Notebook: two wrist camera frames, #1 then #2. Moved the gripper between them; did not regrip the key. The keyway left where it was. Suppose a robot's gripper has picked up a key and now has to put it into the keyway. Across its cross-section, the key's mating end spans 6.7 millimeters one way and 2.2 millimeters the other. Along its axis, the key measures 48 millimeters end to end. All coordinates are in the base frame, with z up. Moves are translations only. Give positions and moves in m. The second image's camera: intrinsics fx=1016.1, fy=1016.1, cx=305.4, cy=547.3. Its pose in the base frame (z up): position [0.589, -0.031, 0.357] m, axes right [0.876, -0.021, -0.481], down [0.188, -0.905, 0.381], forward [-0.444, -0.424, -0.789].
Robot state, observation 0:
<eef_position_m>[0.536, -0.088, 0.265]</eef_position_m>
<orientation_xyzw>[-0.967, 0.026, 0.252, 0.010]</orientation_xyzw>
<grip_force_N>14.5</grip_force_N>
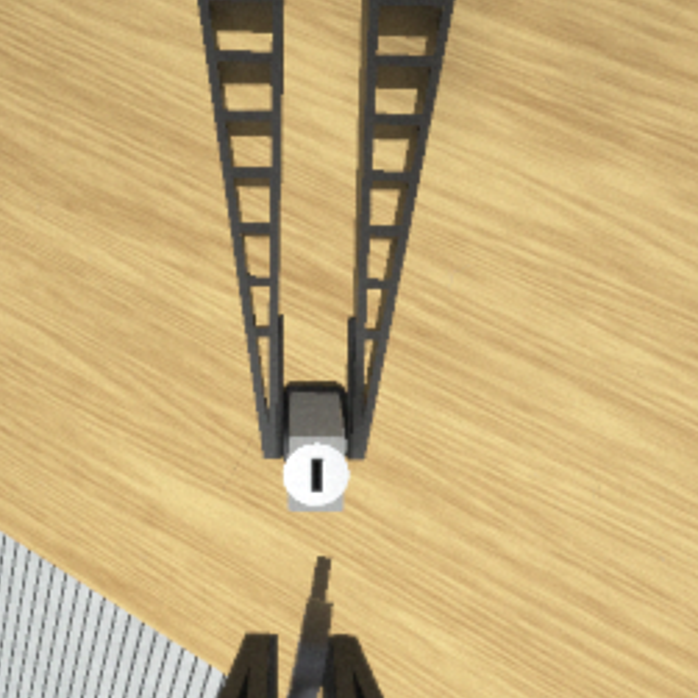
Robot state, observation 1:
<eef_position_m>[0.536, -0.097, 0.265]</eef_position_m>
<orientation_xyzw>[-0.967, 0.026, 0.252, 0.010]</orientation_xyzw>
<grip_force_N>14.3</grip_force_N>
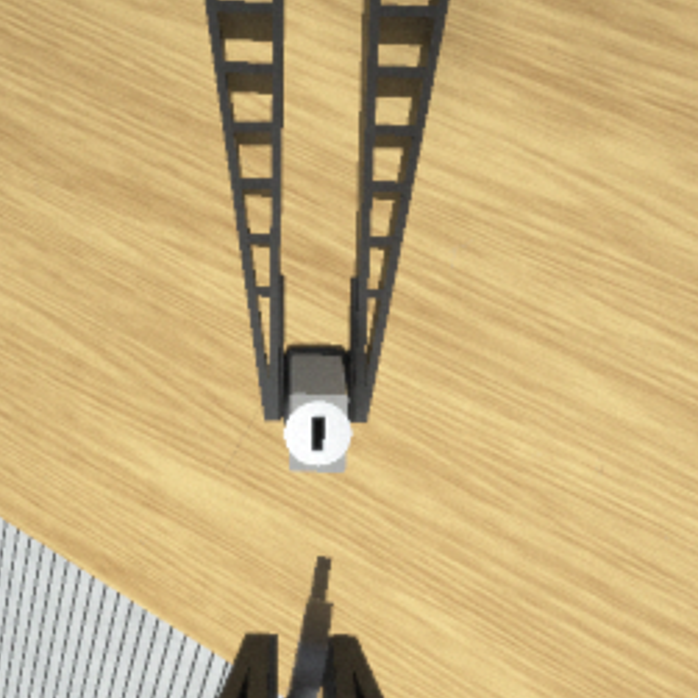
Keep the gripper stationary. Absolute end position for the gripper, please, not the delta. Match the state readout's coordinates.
[0.536, -0.097, 0.265]

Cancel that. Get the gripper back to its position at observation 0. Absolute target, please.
[0.536, -0.088, 0.265]

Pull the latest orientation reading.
[-0.967, 0.026, 0.252, 0.010]
